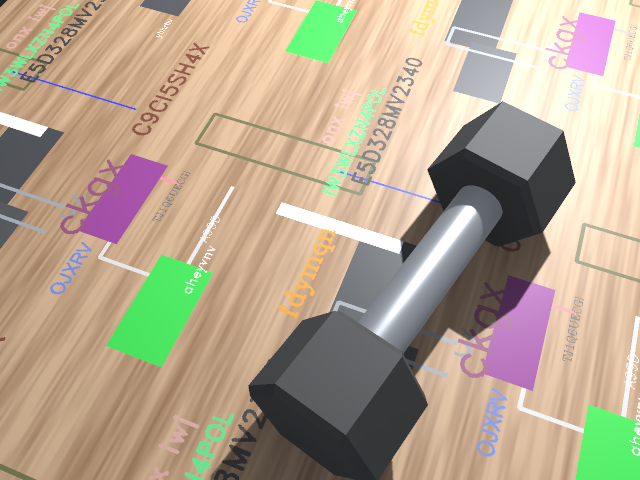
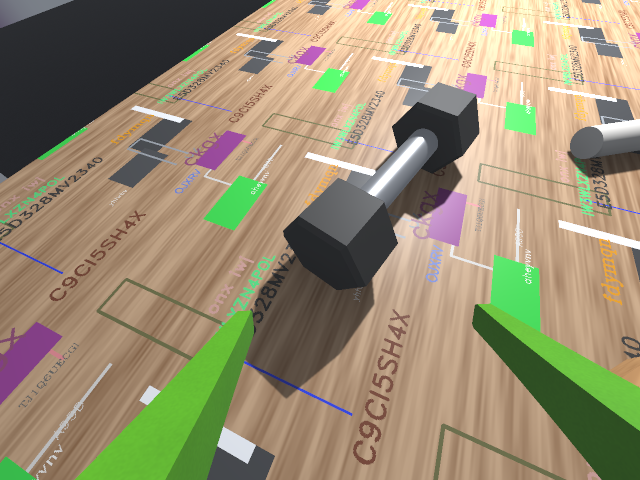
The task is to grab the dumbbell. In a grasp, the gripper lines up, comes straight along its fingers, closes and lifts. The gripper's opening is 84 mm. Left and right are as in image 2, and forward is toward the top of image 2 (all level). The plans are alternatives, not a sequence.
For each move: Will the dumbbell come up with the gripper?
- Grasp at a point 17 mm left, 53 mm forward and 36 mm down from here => No.
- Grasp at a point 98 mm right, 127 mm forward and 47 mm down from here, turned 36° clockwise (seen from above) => No.
